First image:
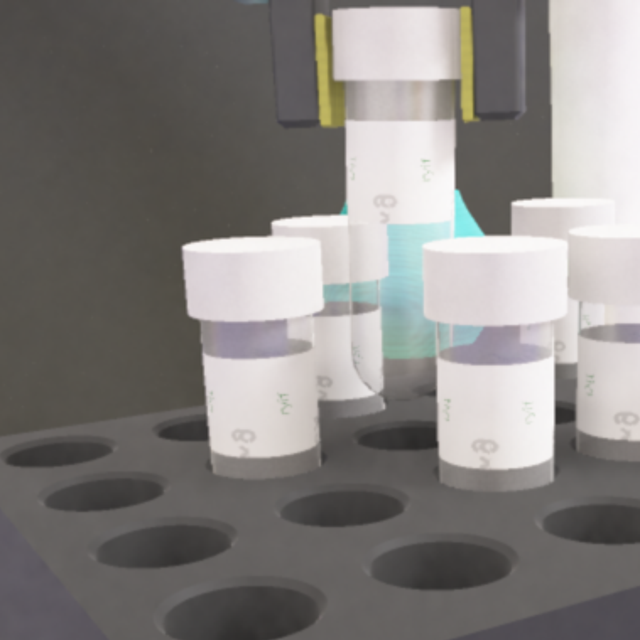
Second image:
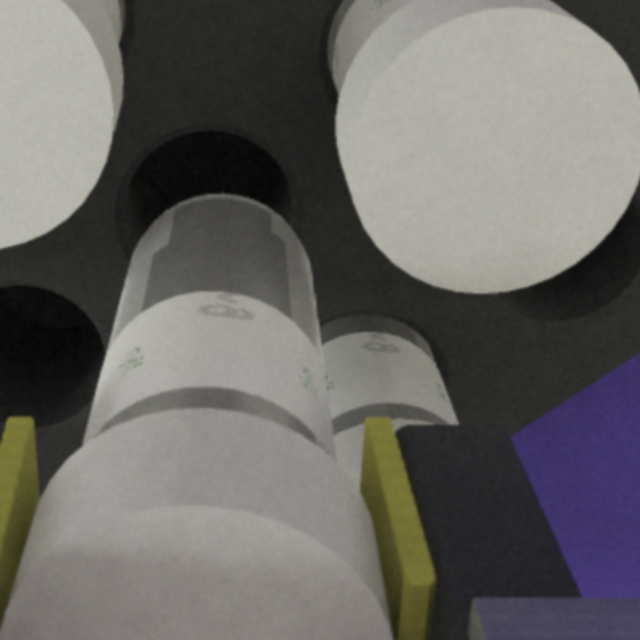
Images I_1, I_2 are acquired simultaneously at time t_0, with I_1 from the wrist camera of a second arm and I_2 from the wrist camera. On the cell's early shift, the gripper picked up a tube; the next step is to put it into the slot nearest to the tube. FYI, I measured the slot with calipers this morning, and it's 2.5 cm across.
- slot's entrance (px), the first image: x=408, y=434
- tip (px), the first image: x=402, y=398
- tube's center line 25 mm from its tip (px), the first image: x=401, y=295
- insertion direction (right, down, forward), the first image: [0.03, 0.95, 0.30]
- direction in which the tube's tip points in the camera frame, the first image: [0.00, 0.94, 0.33]
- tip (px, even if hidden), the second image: x=221, y=255
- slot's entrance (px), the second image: x=209, y=216
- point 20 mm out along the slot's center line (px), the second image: x=208, y=269
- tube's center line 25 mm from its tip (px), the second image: x=217, y=328
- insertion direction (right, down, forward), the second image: [0.01, -0.46, 0.89]
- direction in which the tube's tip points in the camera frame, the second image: [0.04, -0.43, 0.90]
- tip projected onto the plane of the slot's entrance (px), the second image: x=221, y=234
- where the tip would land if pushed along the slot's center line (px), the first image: x=403, y=431

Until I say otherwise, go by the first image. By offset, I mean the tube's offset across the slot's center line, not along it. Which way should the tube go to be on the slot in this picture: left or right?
right

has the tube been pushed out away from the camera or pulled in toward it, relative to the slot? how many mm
pushed out away from the camera, 2.9 mm

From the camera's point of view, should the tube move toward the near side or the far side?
Toward the near side.

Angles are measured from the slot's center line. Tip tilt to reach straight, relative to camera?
2° toward the camera.

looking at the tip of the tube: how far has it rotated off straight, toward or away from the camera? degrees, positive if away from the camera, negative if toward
+2°

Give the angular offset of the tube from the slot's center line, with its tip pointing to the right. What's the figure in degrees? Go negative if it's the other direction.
-1
